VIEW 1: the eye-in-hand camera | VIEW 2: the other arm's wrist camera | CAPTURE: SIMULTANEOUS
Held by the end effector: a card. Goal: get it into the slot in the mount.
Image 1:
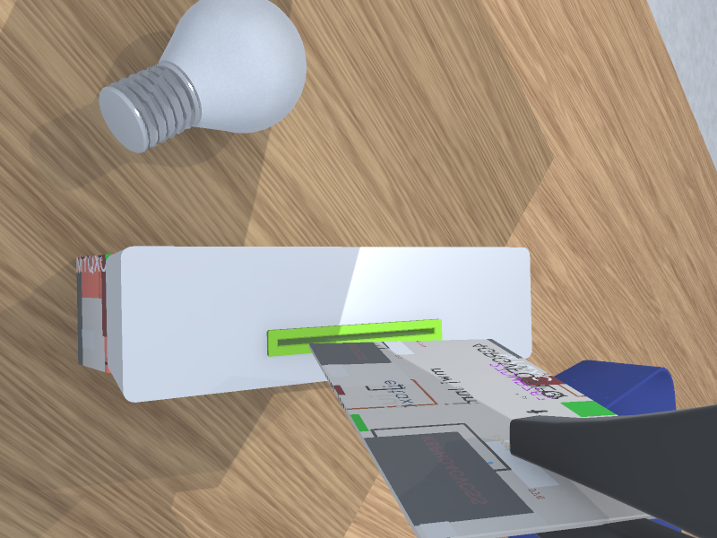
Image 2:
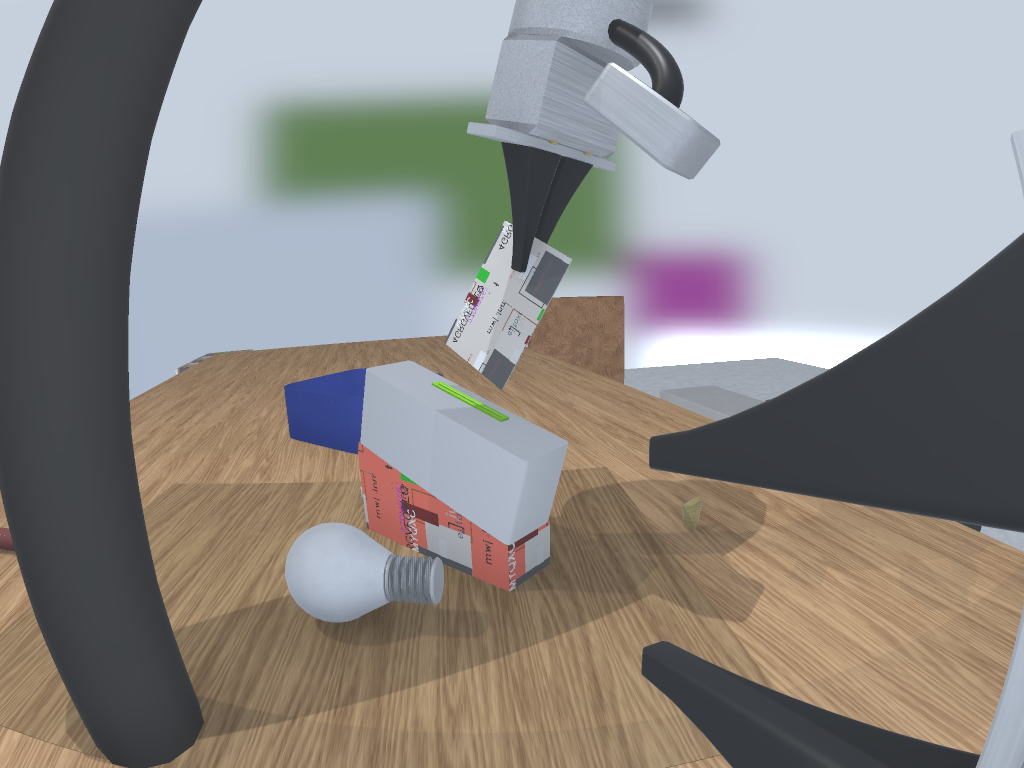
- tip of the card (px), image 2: [472, 365]
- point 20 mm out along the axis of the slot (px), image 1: [394, 342]
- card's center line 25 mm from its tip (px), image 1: [437, 373]
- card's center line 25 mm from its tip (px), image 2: [490, 330]
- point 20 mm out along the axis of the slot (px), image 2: [473, 369]
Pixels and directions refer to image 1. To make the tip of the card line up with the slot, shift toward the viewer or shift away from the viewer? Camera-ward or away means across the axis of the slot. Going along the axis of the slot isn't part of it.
toward
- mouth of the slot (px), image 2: [468, 399]
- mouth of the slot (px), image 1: [361, 336]
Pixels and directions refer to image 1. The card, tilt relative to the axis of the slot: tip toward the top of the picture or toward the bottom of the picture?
up
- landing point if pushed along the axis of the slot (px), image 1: [367, 335]
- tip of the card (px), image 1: [403, 342]
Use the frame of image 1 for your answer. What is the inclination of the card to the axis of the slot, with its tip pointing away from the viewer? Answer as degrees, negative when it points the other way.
9.9
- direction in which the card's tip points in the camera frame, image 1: [-0.25, -0.17, 0.95]
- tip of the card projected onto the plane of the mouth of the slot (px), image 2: [466, 398]
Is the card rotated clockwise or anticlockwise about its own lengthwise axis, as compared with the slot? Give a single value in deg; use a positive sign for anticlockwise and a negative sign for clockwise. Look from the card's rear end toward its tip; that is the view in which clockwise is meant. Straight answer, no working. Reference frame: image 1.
-0.4
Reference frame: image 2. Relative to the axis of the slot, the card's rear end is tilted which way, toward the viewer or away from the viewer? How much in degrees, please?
0.0°
